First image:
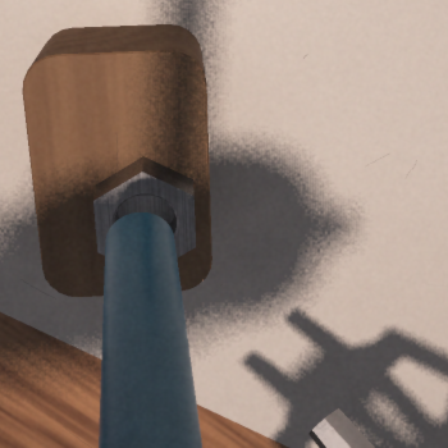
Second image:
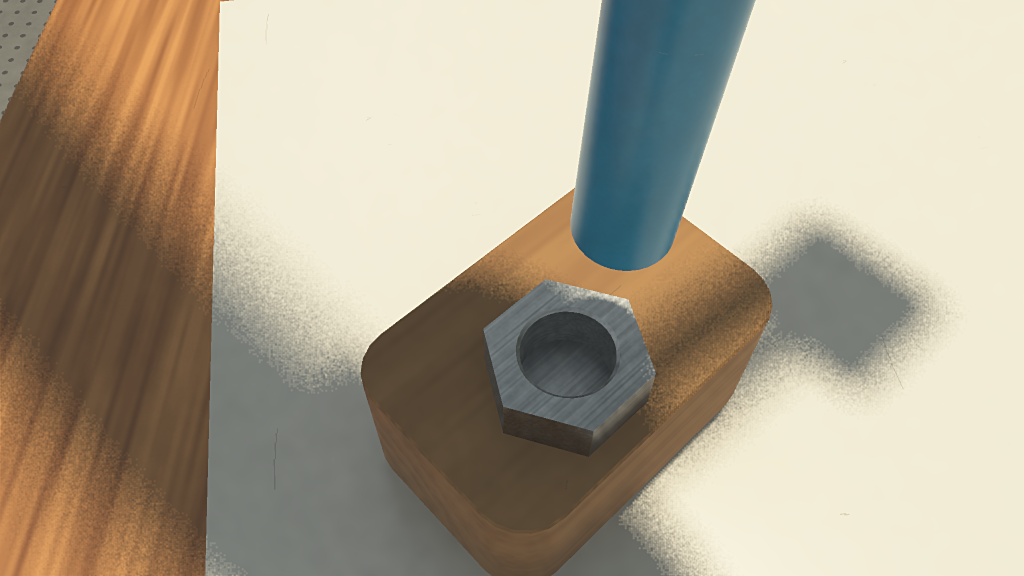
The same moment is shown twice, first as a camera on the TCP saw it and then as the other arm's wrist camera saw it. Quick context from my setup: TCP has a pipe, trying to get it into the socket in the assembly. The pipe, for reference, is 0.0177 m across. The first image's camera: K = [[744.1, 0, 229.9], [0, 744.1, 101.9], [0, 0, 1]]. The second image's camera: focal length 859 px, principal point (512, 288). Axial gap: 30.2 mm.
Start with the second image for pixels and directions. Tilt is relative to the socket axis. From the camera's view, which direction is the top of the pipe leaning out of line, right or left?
Right
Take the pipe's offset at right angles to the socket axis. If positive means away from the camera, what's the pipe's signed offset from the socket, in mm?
+8.3 mm
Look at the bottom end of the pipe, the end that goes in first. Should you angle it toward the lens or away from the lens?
toward
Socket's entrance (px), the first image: (145, 224)
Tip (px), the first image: (140, 242)
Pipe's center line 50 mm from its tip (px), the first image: (146, 374)
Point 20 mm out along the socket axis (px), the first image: (143, 258)
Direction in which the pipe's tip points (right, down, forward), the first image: [-0.14, -0.34, 0.93]
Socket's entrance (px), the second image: (568, 350)
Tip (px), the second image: (622, 225)
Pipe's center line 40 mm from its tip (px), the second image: (664, 50)
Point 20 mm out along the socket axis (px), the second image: (574, 294)
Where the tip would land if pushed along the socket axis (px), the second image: (605, 319)
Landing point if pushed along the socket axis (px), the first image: (144, 192)
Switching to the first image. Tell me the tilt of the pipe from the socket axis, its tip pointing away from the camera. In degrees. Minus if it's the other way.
-2
